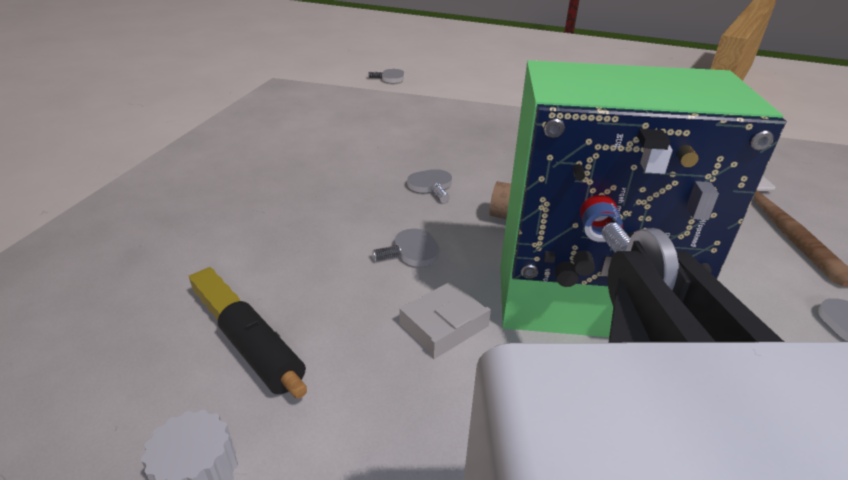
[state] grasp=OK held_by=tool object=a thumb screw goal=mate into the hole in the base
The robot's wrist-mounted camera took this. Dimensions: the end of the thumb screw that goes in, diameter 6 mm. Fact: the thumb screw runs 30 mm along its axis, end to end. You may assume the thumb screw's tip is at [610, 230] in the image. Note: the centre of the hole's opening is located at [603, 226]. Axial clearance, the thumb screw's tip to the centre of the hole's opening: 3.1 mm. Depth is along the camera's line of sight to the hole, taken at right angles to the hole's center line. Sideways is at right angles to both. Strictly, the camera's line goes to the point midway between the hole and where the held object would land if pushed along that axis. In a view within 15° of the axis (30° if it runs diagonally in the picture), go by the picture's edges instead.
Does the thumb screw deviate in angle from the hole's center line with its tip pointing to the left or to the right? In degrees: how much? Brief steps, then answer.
Tip at [610, 230]
10 mm back along its center line: [626, 250]
If it were straight, that would be at [616, 250]
The difference has a component of 9.0 px to the right
At about 3.67 px/mm, that's 9.0 / 3.67 = 2.5 mm
Its back end leans asin(2.5 / 10) = 14° that way, so its tip points to the left
Final answer: left, 14°
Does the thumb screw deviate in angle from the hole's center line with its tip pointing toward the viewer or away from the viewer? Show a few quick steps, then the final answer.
Tip at [610, 230]
10 mm back along its center line: [626, 250]
If it were straight, that would be at [616, 250]
The difference has a component of 3.4 px away from the viewer
At about 2.74 px/mm, that's 3.4 / 2.74 = 1.2 mm
Its back end leans asin(1.2 / 10) = 7° that way, so its tip points toward the viewer
Final answer: toward
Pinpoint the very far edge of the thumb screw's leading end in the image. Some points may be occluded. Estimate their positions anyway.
[612, 237]
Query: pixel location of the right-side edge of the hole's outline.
[615, 223]
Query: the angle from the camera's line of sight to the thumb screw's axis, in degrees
46°
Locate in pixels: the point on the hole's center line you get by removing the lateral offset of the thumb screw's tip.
[605, 232]
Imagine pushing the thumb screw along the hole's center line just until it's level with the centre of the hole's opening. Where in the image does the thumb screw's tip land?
[608, 224]
